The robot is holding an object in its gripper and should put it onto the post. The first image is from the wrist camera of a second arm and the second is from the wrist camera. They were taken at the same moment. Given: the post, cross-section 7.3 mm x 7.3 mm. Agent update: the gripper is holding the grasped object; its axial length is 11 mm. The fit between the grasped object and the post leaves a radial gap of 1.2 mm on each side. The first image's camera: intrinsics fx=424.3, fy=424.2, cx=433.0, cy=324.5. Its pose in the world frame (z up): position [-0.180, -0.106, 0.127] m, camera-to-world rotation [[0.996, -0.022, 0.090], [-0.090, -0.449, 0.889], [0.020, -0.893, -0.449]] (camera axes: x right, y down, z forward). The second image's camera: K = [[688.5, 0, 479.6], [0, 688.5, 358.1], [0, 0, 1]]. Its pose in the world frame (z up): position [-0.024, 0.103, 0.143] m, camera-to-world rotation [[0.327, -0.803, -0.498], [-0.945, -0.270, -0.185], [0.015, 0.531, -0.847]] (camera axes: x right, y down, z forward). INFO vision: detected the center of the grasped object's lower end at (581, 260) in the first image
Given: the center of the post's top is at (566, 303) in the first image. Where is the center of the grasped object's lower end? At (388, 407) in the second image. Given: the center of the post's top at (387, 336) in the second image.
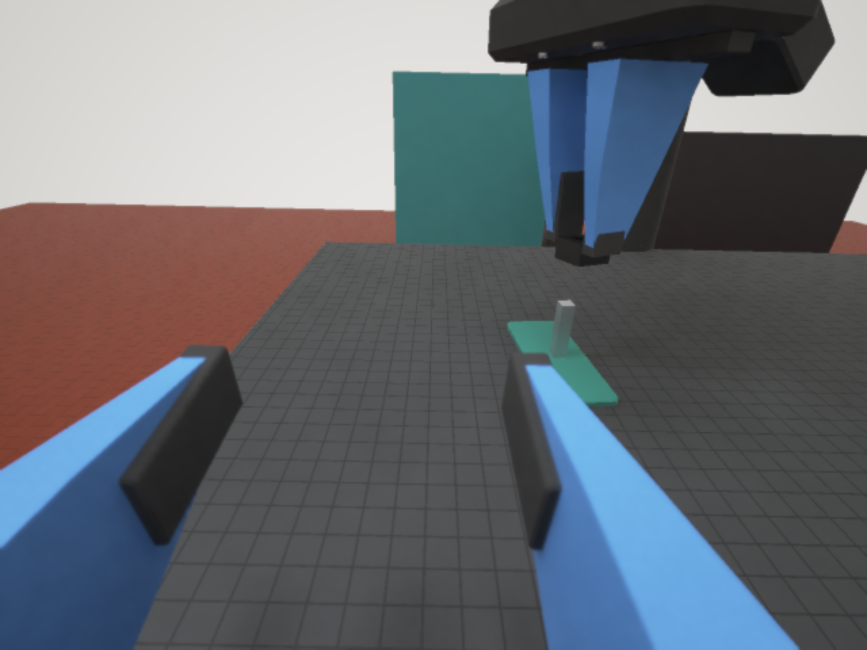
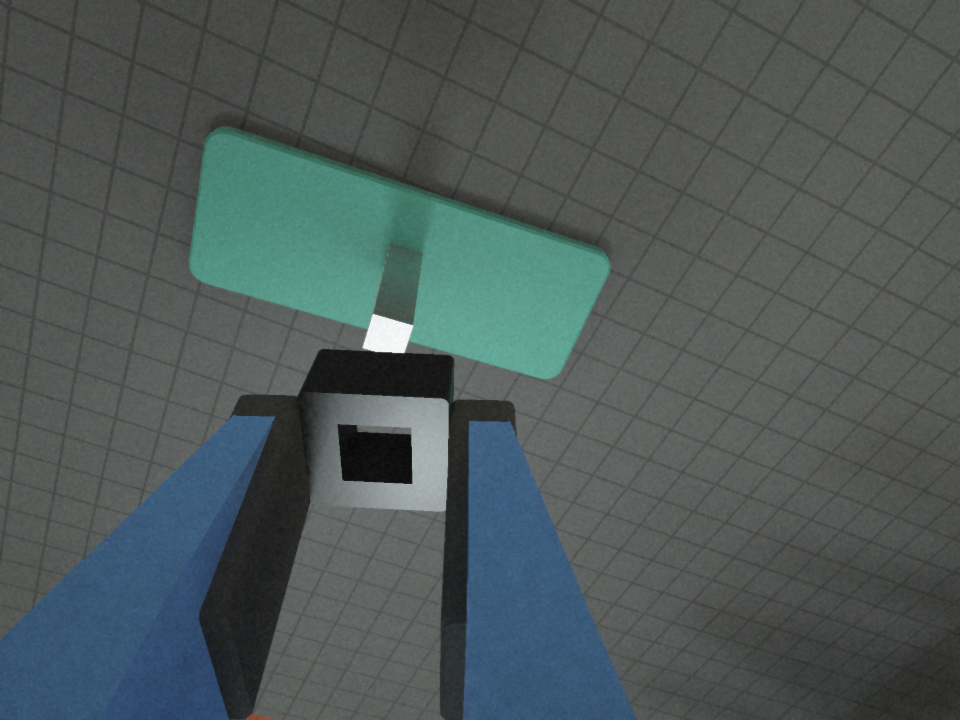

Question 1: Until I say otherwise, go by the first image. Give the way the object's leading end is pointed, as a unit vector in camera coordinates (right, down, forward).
[-0.01, 0.92, 0.40]
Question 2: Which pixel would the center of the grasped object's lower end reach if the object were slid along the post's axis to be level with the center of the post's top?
(573, 304)
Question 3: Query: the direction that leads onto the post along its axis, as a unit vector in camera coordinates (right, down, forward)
[-0.02, 0.89, 0.45]
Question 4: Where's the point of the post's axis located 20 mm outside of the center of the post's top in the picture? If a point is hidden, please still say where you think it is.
(572, 267)
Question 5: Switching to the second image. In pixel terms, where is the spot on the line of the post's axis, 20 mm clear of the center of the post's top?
(375, 401)
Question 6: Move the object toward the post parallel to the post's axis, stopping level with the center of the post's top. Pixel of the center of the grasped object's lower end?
(401, 326)
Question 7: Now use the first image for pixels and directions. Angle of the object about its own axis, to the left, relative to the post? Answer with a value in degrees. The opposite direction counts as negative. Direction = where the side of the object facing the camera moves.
-17
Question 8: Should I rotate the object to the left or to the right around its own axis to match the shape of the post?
left
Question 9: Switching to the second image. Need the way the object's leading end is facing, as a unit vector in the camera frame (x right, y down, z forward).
[0.04, -0.52, 0.86]
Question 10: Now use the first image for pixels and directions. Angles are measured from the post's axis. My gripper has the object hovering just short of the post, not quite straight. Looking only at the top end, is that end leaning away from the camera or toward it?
Away from the camera.
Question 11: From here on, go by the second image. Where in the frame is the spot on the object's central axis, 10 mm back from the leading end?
(377, 449)
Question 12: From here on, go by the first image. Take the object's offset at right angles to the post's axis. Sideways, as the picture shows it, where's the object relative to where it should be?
Too far right
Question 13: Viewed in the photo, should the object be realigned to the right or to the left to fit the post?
Left
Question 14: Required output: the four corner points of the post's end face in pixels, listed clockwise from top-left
(557, 300), (570, 300), (575, 305), (562, 305)
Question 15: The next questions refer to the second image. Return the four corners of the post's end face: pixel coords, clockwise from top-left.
(373, 314), (413, 325), (401, 358), (362, 347)
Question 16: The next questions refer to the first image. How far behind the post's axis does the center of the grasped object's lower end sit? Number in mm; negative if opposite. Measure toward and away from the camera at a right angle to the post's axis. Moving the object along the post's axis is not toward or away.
0
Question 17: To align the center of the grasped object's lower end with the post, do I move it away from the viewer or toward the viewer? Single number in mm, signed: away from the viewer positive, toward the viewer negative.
0
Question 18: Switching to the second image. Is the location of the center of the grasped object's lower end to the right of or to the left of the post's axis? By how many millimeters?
2 mm right
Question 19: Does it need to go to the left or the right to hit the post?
left
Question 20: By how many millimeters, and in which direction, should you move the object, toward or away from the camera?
3 mm away from the camera
